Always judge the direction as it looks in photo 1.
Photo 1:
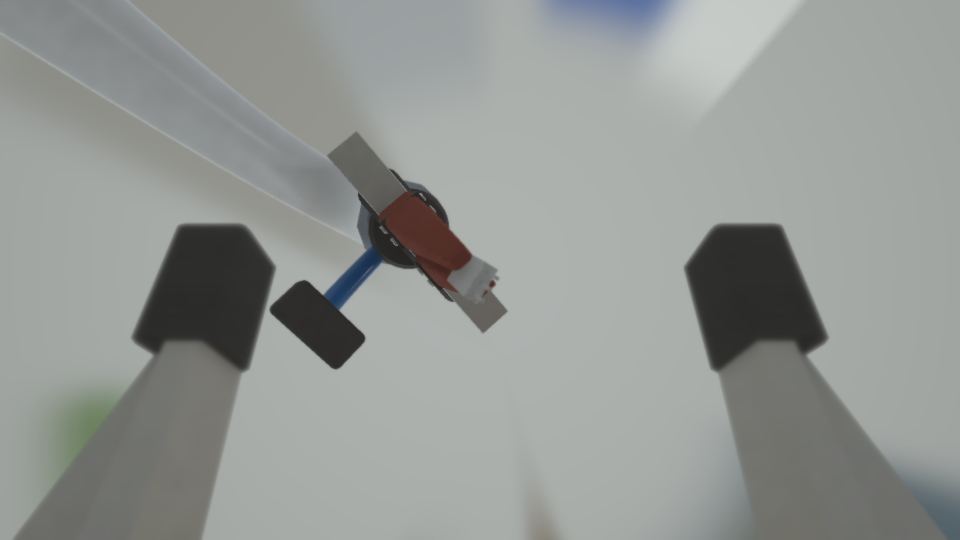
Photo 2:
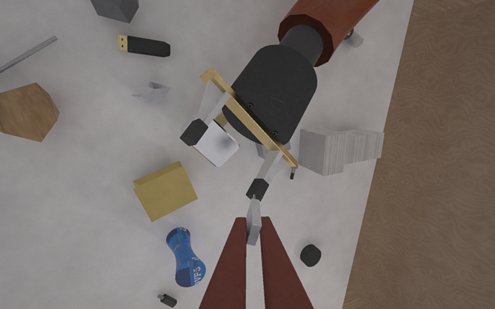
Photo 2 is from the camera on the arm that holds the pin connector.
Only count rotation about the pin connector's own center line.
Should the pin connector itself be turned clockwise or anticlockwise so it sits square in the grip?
Clockwise

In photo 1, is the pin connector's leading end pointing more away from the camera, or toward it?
Toward
